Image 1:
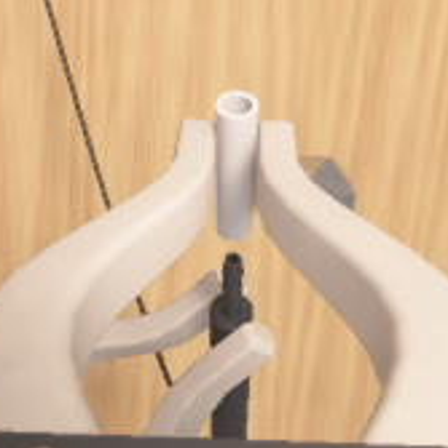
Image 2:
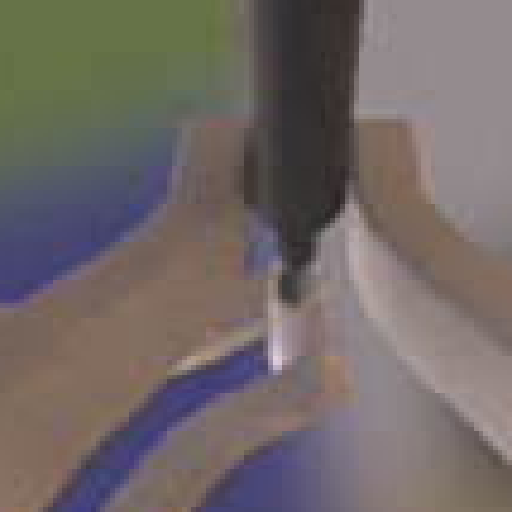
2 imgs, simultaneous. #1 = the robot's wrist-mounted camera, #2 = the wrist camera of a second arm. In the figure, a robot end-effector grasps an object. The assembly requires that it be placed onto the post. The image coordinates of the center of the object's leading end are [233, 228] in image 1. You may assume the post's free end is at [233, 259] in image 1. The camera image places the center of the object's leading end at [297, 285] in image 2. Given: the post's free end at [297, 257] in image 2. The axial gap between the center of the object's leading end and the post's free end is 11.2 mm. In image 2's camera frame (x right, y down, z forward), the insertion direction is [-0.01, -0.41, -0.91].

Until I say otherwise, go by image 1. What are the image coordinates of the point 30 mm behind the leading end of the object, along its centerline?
[236, 130]
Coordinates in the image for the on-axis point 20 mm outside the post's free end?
[234, 202]
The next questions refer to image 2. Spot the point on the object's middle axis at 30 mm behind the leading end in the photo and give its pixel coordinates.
[296, 348]
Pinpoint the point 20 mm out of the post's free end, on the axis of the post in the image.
[297, 305]
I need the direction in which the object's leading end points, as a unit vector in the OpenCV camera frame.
[-0.01, -0.41, -0.91]
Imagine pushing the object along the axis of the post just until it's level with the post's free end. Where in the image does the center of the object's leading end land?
[297, 257]
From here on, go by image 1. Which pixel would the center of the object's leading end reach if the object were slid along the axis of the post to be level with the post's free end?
[233, 259]
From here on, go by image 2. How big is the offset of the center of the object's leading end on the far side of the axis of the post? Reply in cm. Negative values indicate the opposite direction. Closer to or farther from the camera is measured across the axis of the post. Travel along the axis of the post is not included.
0.0
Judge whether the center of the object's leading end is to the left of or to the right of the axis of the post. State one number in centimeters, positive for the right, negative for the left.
0.0
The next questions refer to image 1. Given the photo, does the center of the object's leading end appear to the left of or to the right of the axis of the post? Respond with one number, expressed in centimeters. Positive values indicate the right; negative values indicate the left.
0.0
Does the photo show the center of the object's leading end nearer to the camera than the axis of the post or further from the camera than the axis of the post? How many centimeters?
0.0 cm
